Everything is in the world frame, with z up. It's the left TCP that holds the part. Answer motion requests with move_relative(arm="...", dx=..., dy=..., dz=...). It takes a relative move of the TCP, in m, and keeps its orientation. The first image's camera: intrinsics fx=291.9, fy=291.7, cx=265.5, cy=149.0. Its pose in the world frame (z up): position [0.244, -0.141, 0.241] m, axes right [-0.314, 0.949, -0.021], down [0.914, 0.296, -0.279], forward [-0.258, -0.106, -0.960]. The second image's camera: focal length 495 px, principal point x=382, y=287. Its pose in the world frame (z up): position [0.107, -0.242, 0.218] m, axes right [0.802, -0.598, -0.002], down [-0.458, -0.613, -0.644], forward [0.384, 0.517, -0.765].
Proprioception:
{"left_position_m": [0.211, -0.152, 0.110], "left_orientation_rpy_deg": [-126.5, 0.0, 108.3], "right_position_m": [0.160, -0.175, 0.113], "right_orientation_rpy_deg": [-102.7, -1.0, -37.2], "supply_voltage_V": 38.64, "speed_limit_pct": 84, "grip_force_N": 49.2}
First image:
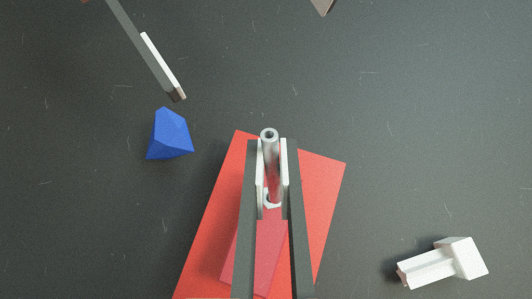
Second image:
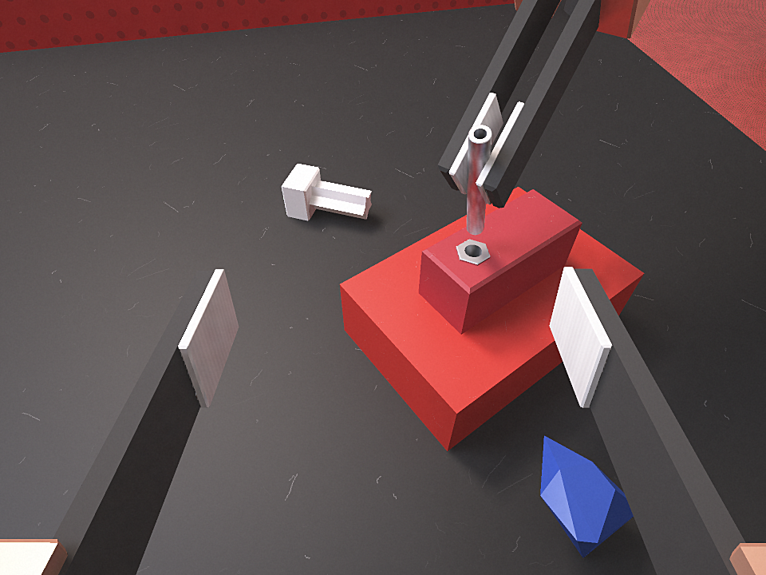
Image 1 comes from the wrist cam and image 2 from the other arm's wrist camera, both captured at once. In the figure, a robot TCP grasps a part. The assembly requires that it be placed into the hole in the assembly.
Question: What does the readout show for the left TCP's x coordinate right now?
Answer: 0.211

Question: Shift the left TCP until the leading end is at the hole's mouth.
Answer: move_relative(arm="left", dx=-0.001, dy=-0.002, dz=-0.011)

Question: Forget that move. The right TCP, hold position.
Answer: move_relative(arm="right", dx=0.000, dy=0.000, dz=0.000)
